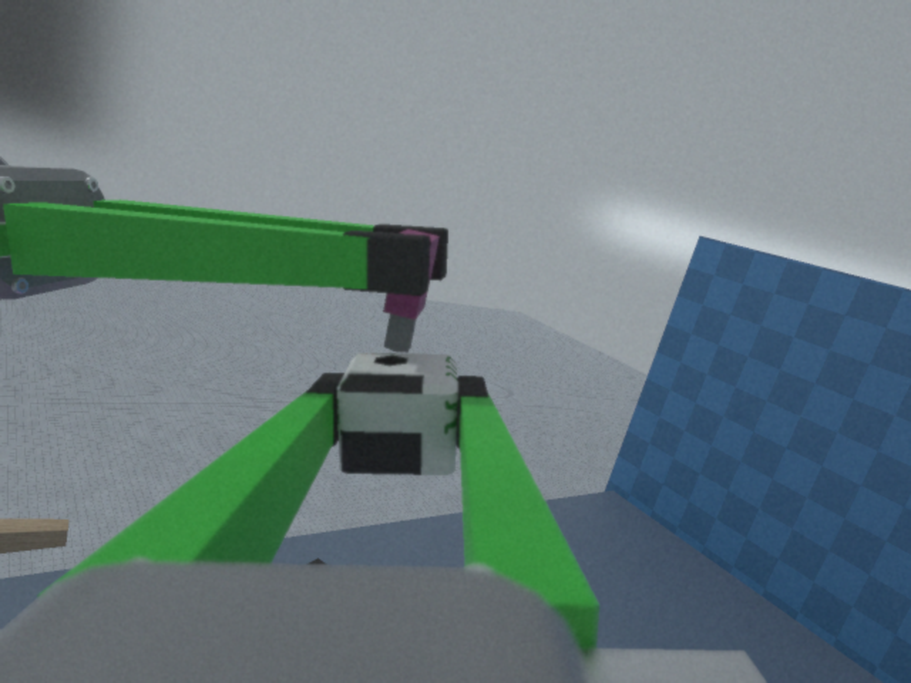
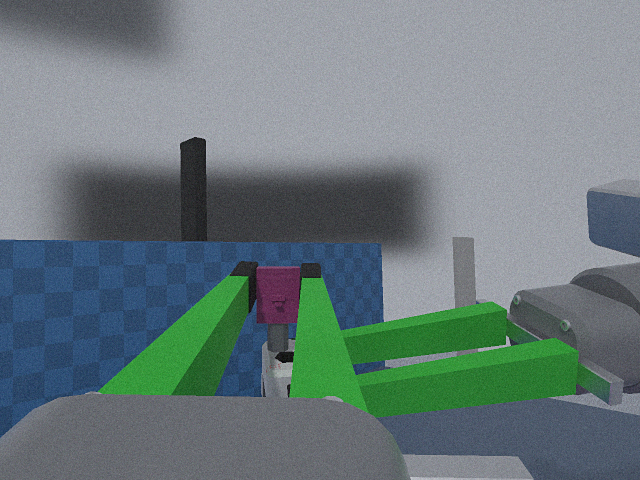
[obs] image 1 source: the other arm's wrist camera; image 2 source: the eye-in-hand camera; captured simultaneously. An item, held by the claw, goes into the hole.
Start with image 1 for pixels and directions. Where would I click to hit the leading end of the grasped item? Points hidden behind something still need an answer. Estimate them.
[397, 348]

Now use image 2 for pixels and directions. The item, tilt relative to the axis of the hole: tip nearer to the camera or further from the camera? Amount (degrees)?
Nearer, 11 deg

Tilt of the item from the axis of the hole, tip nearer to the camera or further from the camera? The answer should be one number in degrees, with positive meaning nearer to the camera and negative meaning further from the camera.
11

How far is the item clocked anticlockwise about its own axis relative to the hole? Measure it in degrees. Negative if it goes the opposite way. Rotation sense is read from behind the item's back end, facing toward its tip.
-6

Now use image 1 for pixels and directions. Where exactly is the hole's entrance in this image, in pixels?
[391, 360]

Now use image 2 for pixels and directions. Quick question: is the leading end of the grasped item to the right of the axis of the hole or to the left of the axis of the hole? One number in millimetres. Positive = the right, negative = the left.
-4

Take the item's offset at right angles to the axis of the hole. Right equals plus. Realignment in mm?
4 mm

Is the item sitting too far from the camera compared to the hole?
Yes

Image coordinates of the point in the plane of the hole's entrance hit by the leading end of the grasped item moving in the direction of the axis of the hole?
[278, 355]

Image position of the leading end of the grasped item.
[278, 349]

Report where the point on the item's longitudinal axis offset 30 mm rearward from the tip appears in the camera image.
[278, 280]

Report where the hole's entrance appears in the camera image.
[287, 356]

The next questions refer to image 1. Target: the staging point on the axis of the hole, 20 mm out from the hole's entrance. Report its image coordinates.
[391, 296]

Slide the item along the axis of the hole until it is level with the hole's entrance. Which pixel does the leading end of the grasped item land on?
[397, 356]

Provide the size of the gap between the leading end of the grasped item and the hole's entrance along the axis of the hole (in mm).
3 mm

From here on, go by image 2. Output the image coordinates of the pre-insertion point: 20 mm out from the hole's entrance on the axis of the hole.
[288, 312]
